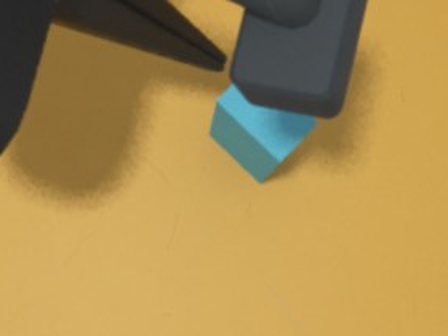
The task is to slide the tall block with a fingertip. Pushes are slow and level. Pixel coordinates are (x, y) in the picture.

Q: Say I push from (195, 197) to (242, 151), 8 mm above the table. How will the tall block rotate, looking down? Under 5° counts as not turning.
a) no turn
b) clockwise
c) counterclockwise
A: a
